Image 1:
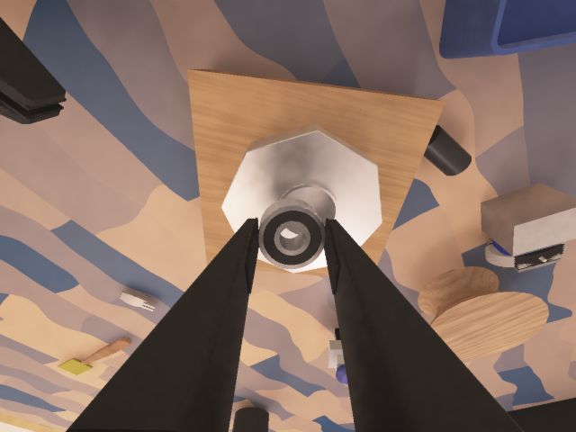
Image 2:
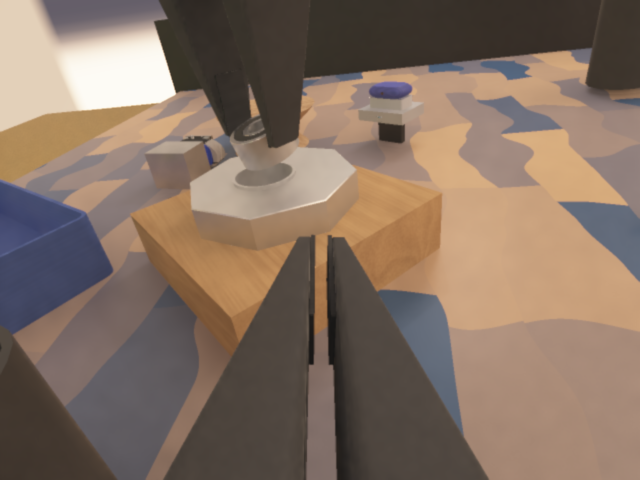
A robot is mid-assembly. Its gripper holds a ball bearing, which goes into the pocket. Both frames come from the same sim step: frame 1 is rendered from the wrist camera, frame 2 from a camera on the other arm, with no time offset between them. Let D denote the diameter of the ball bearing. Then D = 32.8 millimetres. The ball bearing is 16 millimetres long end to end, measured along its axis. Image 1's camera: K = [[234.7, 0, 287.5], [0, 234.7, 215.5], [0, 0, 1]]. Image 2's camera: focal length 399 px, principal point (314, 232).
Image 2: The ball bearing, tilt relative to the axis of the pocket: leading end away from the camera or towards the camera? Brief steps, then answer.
If it were straight, the ball bearing would be seen about 71° from end-on
It's seen about 66° from end-on
Its rear end leans 71 - 66 = 5° towards the camera, so its leading end points away from the camera
Answer: Away

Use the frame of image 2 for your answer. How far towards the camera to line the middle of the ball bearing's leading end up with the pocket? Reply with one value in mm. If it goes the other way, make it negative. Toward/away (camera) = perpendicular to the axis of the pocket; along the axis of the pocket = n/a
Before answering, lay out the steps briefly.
Image 2: leading end at (271, 152), pocket at (263, 173)
Image 1: leading end at (289, 227), pocket at (307, 213)
Let g be the gap along the axis, d the offset away from image 2's camera, and s the offset to the right in image 2
s ≈ 6.4 mm
In image 2 it looks 10.5 mm out along the axis: 0.93 g + 0.37 d - 0.01 s = 10.5
In image 1 it looks -10.4 mm across the axis (right is positive): 0.72 d - 0.69 s = -10.4
Solving: g = 14.7 mm, d = -8.3 mm
Answer: -8.3

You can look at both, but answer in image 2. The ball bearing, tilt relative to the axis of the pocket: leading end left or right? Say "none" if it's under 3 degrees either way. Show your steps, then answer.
Leading end at (271, 152)
10 mm back along its center line: (263, 136)
If it were straight, that would be at (267, 134)
The difference has a component of 5.0 px left
At about 1.9 px/mm, that's 5.0 / 1.9 = 2.6 mm
Its rear end leans asin(2.6 / 10) = 15° that way, so its leading end points right
Answer: Right

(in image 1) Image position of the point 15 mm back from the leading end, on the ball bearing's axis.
(292, 237)

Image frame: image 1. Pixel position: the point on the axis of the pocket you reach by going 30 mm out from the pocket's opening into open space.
(311, 245)

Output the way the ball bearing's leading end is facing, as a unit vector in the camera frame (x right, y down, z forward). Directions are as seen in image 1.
[-0.07, -0.28, 0.96]

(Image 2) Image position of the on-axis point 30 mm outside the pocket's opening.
(253, 122)

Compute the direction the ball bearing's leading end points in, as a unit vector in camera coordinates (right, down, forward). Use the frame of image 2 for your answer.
[0.36, 0.72, 0.60]

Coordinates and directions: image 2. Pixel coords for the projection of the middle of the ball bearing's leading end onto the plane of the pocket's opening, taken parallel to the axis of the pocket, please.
(276, 177)

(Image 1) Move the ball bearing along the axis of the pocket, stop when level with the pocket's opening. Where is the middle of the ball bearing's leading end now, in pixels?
(289, 213)
